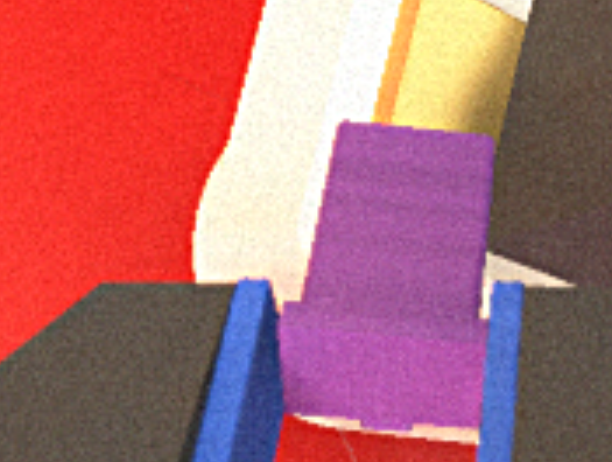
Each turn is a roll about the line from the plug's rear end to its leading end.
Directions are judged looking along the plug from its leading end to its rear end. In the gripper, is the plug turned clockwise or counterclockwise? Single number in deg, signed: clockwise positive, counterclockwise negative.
-7
